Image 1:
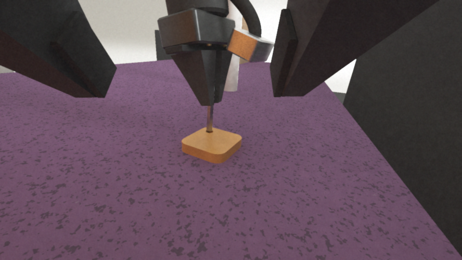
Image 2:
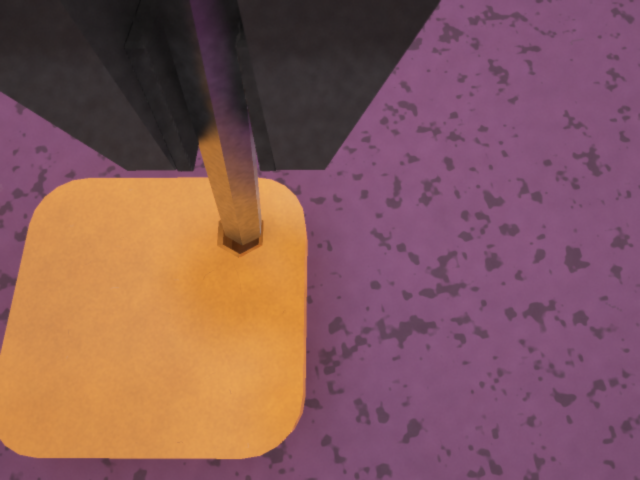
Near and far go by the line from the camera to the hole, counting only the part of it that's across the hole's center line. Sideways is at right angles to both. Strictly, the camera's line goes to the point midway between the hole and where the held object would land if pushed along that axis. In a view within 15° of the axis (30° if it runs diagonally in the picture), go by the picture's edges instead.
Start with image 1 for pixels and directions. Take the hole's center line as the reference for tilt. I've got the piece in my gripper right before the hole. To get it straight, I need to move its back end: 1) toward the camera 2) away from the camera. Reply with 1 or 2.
1
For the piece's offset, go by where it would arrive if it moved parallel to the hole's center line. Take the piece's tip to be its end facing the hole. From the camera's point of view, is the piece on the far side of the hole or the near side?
The far side
